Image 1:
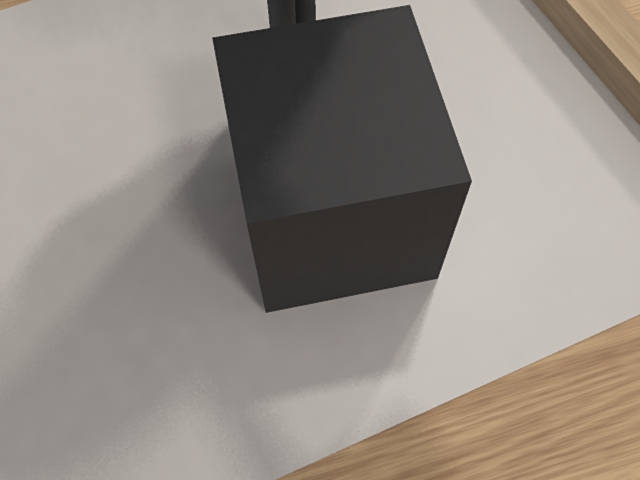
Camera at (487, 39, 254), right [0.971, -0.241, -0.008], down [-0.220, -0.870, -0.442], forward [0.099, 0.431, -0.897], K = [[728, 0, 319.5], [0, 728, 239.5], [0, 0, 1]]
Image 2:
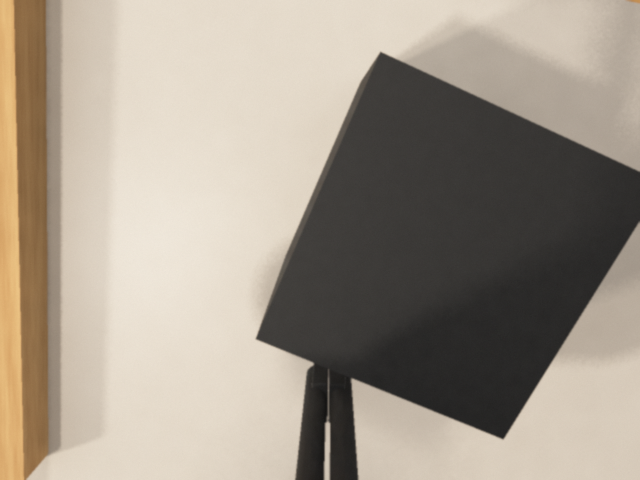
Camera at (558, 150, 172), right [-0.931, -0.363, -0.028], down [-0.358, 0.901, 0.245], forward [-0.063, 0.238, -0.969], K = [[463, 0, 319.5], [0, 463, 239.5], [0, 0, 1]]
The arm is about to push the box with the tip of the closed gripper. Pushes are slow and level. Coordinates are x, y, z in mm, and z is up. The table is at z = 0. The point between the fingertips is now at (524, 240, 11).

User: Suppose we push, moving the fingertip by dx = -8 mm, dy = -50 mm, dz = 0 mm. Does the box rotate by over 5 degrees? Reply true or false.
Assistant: true
